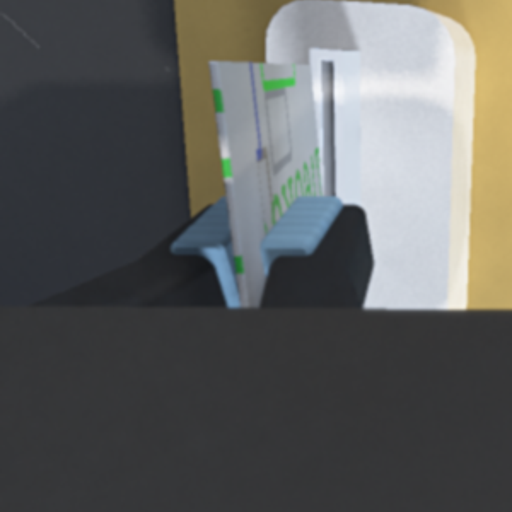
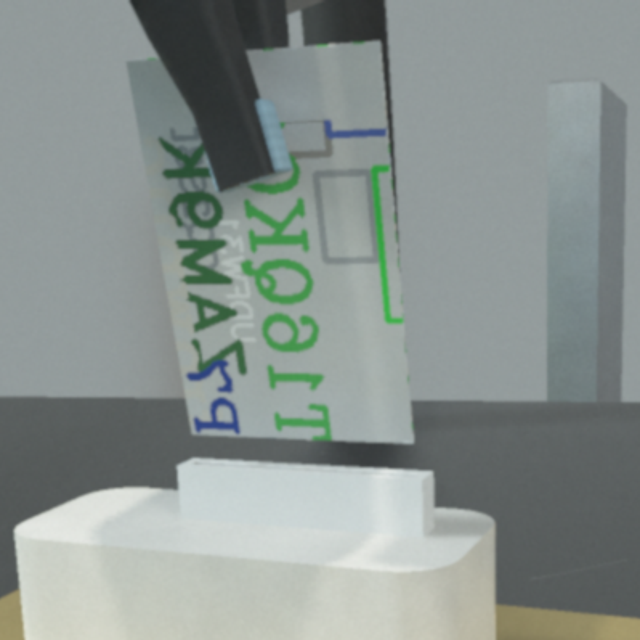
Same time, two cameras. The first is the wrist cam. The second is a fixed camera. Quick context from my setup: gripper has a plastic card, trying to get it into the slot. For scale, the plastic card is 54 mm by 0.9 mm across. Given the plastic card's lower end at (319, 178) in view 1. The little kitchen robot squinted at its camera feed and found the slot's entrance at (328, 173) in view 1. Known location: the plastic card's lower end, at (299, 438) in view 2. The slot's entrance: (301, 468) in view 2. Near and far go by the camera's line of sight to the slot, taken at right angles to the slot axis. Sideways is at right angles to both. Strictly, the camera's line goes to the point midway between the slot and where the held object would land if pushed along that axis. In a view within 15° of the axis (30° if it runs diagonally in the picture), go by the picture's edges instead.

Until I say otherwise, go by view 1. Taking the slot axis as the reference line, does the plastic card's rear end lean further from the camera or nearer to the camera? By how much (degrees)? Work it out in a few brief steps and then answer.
If it were straight, the plastic card would be seen about 24° from end-on
It's seen about 11° from end-on
Its rear end leans 24 - 11 = 13° nearer to the camera, so its leading end points further from the camera
Answer: 13 degrees nearer

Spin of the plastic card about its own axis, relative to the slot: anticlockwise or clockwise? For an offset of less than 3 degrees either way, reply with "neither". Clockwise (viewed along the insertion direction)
Anticlockwise

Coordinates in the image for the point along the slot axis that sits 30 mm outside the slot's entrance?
(277, 198)

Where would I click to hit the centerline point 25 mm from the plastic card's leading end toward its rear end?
(307, 198)

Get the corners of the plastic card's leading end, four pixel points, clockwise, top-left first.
(307, 71), (311, 71), (330, 277), (326, 278)

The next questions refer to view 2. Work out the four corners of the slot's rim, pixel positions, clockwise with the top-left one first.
(191, 463), (197, 461), (419, 473), (414, 476)

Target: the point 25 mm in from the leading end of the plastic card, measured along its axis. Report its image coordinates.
(286, 337)

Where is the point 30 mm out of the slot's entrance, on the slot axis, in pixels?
(295, 339)

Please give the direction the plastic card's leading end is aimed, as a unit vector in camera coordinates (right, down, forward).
[0.12, 0.88, 0.47]

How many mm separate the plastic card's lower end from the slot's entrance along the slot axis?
7.1 mm

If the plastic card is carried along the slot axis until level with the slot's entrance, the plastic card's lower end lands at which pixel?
(300, 468)

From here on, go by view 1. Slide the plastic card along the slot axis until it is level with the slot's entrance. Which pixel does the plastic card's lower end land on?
(330, 173)
